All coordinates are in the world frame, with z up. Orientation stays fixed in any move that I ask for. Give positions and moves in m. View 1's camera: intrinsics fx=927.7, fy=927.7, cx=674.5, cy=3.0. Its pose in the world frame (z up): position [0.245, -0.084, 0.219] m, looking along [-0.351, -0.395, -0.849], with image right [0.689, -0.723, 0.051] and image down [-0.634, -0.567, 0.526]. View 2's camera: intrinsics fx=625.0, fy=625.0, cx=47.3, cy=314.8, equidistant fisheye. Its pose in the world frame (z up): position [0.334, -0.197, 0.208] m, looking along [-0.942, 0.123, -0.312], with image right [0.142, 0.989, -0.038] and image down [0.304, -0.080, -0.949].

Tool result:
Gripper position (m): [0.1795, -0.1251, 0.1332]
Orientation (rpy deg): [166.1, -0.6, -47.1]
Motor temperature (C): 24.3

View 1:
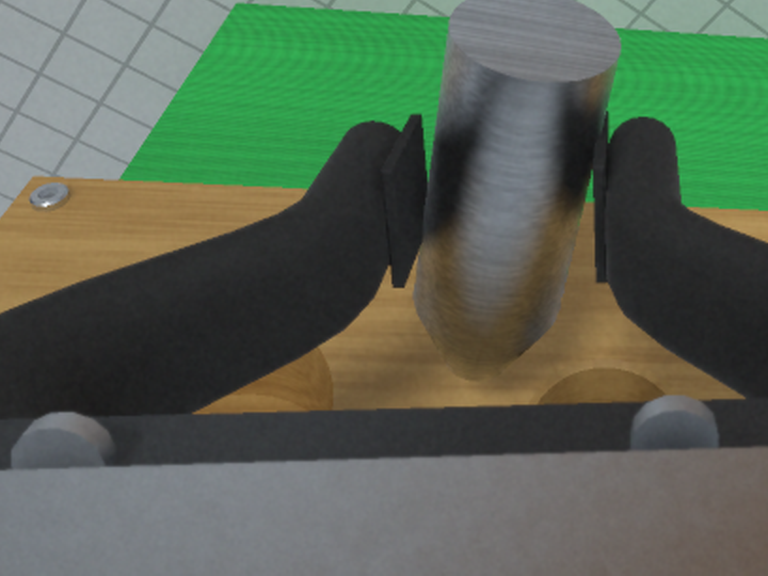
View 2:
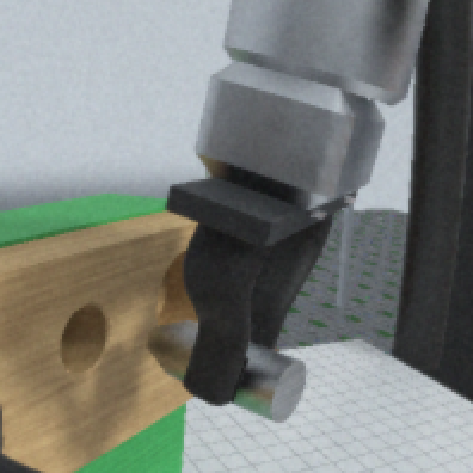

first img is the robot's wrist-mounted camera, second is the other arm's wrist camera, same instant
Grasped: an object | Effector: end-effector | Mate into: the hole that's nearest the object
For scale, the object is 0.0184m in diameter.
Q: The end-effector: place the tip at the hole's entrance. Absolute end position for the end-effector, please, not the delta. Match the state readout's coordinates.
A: [0.1797, -0.1476, 0.1349]
